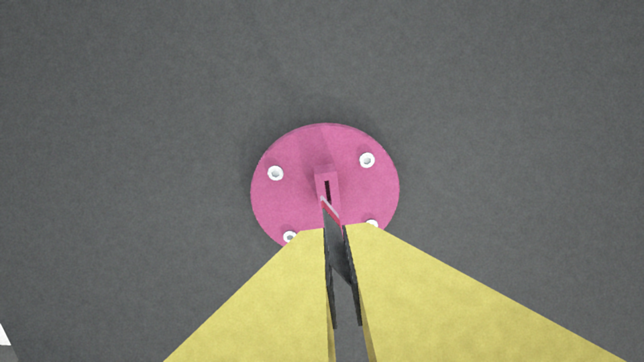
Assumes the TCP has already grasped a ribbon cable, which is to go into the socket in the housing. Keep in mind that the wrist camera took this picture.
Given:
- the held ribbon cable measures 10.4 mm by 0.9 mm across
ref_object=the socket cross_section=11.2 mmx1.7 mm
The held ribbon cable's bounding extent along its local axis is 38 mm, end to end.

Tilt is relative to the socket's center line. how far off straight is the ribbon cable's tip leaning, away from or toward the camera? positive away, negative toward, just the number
+4.1°
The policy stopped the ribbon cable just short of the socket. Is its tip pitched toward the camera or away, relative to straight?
Its tip is pitched away from the camera.
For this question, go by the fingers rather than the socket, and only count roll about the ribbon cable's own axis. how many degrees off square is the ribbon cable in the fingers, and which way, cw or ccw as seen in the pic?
29.3° ccw
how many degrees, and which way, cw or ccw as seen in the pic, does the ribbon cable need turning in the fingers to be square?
29.3° cw
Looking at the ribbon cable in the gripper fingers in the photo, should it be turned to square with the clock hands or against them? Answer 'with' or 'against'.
with
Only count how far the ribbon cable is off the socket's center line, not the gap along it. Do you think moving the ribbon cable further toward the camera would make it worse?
No
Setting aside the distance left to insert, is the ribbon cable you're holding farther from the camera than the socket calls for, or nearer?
Farther
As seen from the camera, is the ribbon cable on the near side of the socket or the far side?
far
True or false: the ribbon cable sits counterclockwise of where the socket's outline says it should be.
True.
